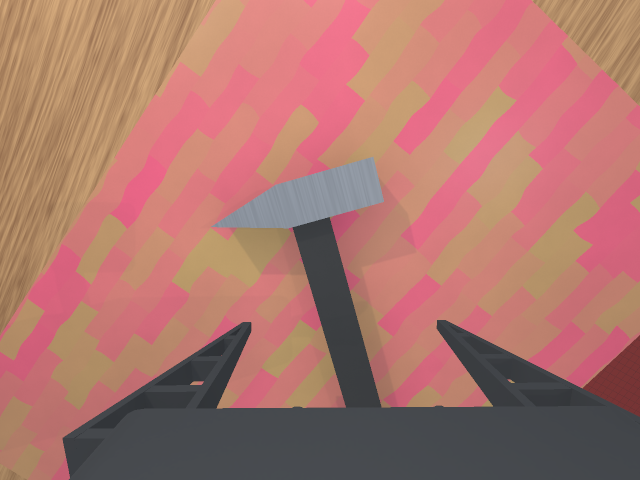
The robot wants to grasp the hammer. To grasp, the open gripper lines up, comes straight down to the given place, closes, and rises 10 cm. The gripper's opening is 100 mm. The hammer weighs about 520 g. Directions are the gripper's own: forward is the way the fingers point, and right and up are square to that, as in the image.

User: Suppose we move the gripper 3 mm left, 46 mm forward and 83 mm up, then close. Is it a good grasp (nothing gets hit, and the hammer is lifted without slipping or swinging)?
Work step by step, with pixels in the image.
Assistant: Open fingertips: [257, 174] and [411, 172]
Their height above the table: 8 mm
Way in: clear.
The fingers overlap it by 19 mm from their tips.
They meet a corner or a slope.
That's too steep for friction to hold.
Answer: No.
